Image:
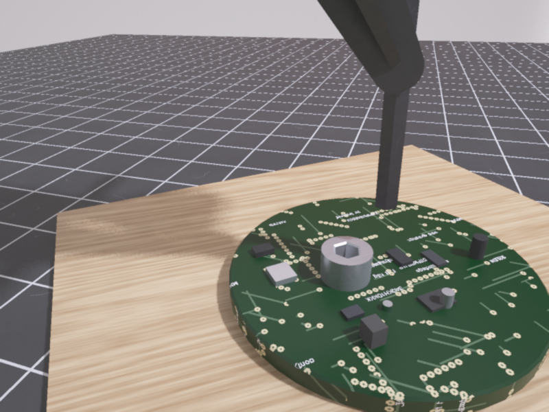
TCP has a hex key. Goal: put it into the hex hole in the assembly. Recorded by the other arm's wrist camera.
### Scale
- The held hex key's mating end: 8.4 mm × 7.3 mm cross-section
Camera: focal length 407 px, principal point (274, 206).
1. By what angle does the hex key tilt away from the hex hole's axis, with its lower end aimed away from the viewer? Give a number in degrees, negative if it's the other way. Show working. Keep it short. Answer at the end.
If it were straight, the hex key would be seen about 63° from end-on
It's seen about 61° from end-on
Its back end leans 63 - 61 = 2° toward the viewer, so its lower end points away from the viewer
Answer: 2

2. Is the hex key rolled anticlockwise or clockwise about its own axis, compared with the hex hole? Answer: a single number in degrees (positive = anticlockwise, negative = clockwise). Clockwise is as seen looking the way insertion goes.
-11

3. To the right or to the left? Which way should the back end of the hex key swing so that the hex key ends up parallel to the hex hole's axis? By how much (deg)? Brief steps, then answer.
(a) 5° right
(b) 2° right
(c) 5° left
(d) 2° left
Lower end at (386, 205)
30 mm back along its center line: (394, 120)
If it were straight, that would be at (397, 119)
The difference has a component of 3.3 px to the left
At about 3.36 px/mm, that's 3.3 / 3.36 = 1.0 mm
Its back end leans asin(1.0 / 30) = 2° that way, so its lower end points to the right
Answer: b

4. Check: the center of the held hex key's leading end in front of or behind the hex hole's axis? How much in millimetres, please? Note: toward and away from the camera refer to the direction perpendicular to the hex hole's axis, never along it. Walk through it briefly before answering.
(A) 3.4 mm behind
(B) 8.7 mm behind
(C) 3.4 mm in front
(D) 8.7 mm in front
Lower end at (386, 205), hex hole at (347, 249)
Gap along the axis ≈ 14.5 mm
Pushed straight in, it lands at (381, 240)
Its miss has a component of 13.5 px away from the viewer
Scale that way ≈ 1.55 px/mm
Offset = 13.5 / 1.55 = 8.7 mm
Answer: B

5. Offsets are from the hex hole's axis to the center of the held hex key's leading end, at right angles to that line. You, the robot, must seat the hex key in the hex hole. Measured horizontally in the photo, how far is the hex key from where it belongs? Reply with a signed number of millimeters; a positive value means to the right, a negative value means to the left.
+11.4 mm

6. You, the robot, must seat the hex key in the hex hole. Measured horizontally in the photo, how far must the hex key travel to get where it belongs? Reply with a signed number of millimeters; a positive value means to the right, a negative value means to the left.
-11.4 mm
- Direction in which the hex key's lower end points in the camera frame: [0.05, 0.87, 0.48]
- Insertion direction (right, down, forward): [0.01, 0.88, 0.48]
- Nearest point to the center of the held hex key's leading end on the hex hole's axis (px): (350, 213)
